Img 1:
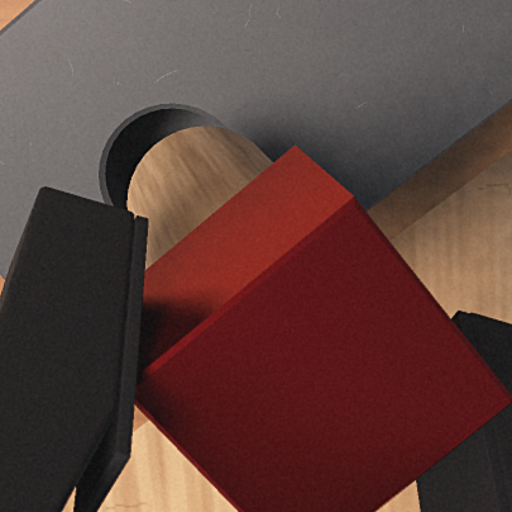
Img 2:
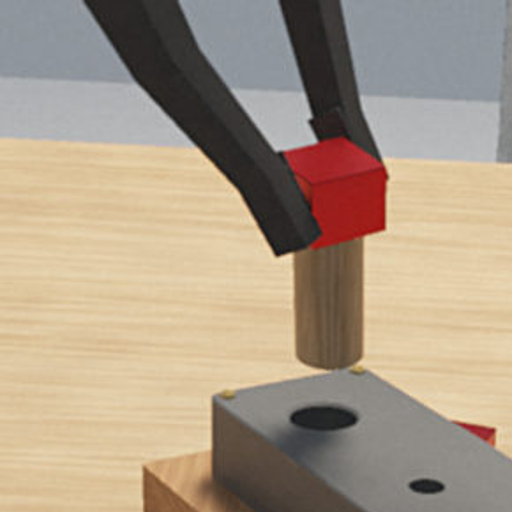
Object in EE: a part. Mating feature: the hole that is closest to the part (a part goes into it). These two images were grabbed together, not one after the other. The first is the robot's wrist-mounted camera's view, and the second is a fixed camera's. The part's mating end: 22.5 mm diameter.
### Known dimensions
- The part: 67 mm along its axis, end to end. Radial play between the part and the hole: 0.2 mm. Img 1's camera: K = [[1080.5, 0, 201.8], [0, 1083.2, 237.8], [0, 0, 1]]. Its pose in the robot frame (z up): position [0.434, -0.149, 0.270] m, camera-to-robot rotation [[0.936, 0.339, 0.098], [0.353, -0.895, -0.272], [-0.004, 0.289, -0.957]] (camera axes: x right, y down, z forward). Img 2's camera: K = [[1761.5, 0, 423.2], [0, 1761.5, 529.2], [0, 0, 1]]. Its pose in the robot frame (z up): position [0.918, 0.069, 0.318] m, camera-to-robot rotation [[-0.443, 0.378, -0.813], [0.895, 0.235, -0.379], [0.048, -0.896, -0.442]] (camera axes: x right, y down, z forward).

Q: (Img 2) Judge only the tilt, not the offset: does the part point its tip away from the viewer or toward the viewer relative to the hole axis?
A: Away

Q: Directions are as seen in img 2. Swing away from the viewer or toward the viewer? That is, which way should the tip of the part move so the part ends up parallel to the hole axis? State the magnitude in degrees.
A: 9.5° toward

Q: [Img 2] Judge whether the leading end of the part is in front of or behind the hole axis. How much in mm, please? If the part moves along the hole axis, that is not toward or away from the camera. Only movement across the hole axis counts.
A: 6 mm in front

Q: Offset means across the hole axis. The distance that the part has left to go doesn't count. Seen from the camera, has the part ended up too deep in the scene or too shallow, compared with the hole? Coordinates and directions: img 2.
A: Too shallow

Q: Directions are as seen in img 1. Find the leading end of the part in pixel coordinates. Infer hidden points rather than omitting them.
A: [203, 201]

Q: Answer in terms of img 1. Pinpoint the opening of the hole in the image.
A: [172, 176]

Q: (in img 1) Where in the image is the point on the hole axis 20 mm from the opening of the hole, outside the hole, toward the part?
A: [168, 207]

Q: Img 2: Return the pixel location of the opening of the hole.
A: [323, 416]

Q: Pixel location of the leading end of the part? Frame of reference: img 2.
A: [329, 352]

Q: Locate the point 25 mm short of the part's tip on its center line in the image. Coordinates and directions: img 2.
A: [328, 283]

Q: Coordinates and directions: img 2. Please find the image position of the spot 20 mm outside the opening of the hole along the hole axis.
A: [325, 359]

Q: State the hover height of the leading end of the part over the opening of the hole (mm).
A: 25

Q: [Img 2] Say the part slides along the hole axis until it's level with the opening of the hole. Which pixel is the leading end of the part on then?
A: [327, 422]

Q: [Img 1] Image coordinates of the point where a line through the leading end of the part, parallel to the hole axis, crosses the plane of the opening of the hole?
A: [204, 164]

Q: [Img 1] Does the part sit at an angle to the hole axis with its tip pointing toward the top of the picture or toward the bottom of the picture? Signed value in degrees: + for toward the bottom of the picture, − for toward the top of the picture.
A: -0.4

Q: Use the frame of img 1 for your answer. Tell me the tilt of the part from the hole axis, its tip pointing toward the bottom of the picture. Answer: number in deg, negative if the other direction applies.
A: -0.4
